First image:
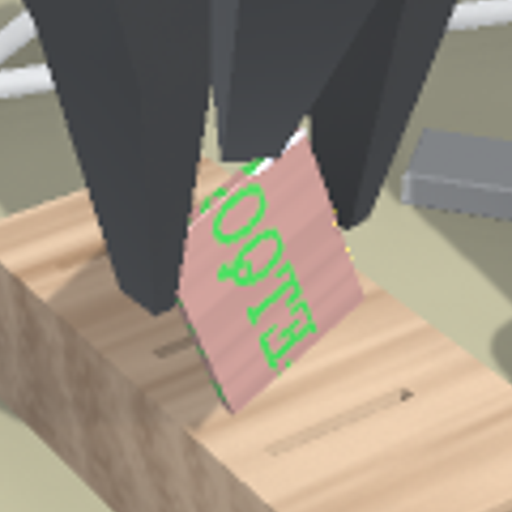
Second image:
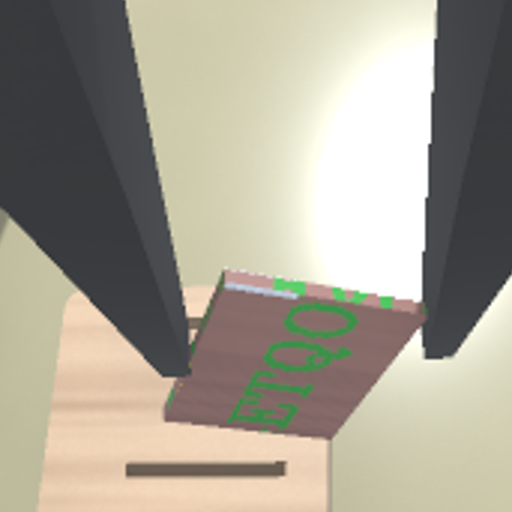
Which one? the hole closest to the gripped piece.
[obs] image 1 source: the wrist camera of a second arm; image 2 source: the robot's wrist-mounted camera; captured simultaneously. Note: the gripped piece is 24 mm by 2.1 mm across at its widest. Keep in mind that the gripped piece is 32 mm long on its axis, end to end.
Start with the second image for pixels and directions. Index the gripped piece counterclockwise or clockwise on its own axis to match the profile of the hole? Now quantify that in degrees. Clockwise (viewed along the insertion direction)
clockwise, 4°

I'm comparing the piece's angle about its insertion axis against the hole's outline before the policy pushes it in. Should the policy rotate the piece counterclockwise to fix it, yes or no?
No.

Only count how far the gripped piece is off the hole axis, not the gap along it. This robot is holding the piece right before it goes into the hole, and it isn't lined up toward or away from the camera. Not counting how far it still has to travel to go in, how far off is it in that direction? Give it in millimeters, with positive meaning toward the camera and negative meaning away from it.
+2.3 mm

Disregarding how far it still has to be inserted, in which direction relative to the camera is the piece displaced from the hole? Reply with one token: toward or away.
toward

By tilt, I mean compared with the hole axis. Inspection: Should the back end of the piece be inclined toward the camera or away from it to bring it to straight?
The back end should be inclined 6° away from the camera.
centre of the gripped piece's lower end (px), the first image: (295, 354)
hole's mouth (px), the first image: (339, 421)
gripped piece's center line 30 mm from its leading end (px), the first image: (231, 198)
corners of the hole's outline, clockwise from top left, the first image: (261, 447), (402, 386), (414, 395), (272, 457)
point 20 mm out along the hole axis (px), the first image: (347, 301)
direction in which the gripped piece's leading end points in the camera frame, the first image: [0.33, 0.59, 0.73]
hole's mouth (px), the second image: (205, 469)
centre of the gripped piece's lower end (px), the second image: (249, 424)
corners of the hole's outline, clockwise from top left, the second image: (126, 463), (286, 461), (286, 476), (125, 478)
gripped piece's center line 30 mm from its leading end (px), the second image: (323, 302)
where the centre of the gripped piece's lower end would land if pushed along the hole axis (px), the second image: (257, 472)
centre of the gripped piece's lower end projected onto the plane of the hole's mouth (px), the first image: (291, 439)
